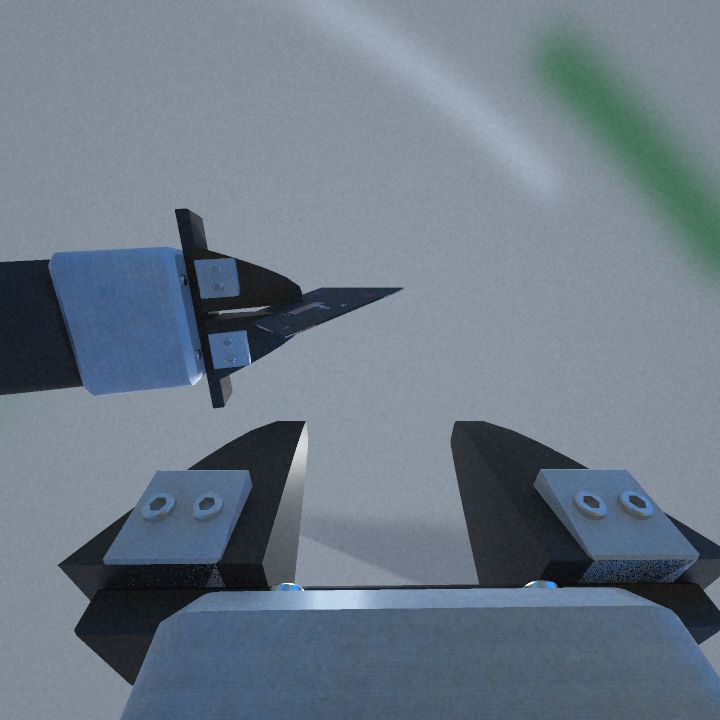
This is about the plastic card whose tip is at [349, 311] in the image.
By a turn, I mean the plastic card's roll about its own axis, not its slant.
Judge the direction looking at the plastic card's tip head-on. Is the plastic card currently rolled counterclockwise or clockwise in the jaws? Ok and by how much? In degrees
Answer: Counterclockwise, 13.5°
